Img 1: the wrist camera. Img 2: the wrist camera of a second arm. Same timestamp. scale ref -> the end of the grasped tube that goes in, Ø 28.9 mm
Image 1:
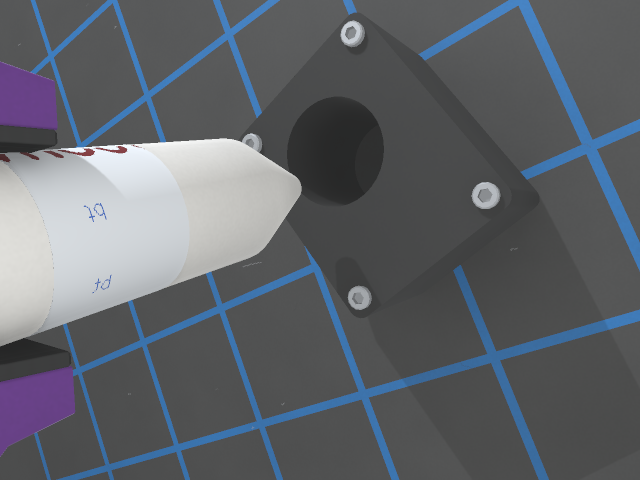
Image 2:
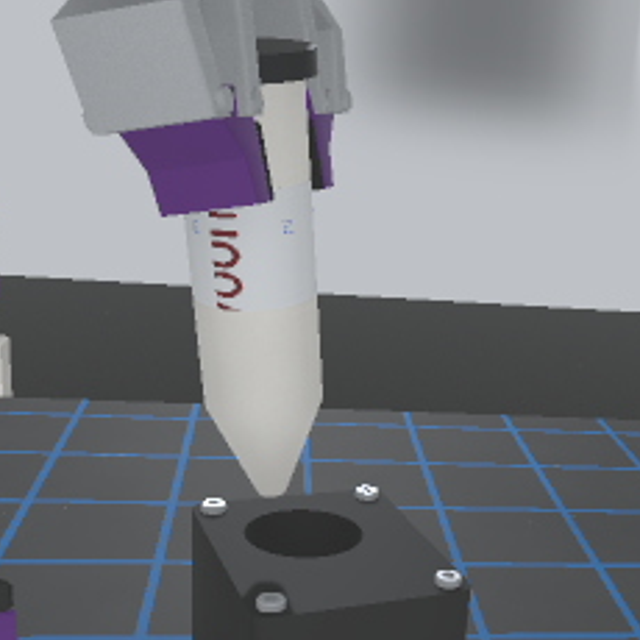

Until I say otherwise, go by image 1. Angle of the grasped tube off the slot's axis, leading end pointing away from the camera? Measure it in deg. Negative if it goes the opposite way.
-1
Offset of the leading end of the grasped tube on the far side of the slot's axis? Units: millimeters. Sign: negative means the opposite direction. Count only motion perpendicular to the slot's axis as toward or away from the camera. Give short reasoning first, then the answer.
Image 1: leading end at (290, 187), slot at (333, 152)
Image 2: leading end at (271, 490), slot at (303, 532)
Let g be the gap along the axis, d the offset away from image 1's camera, and s the offset downward in image 1
s ≈ 11.4 mm
In image 1 it looks 9.8 mm out along the axis: 0.47 g + 0.88 d - 0.06 s = 9.8
In image 2 it looks 10.8 mm out along the axis: 0.91 g + 0.2 d - 0.36 s = 10.8
Solving: g = 15.6 mm, d = 3.6 mm
So: +3.6
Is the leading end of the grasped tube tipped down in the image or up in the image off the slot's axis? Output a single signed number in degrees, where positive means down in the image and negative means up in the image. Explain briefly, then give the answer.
Leading end at (290, 187)
50 mm back along its center line: (150, 216)
If it were straight, that would be at (156, 180)
The difference has a component of 37.5 px down in the image
At about 5.01 px/mm, that's 37.5 / 5.01 = 7.5 mm
Its back end leans asin(7.5 / 50) = 9° that way, so its leading end points up in the image
So: -9
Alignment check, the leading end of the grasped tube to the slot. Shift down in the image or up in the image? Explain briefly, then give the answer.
Leading end at (290, 187), slot at (333, 152)
Gap along the axis ≈ 15.5 mm
Pushed straight in, it lands at (317, 189)
Its miss has a component of 38.6 px down in the image
Scale that way ≈ 3.4 px/mm
Offset = 38.6 / 3.4 = 11.4 mm
So: Up
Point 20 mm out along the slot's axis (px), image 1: (297, 145)
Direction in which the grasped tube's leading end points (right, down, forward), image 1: [0.52, -0.20, 0.83]
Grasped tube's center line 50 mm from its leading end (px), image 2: (256, 307)
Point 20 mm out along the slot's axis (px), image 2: (306, 464)
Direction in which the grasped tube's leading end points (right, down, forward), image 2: [-0.02, 0.90, 0.45]
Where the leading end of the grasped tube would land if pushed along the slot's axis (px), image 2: (270, 544)
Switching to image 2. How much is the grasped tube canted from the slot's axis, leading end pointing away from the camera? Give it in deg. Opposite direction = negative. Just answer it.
+7
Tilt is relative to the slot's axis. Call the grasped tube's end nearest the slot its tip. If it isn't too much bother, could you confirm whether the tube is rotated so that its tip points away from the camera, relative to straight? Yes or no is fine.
Yes
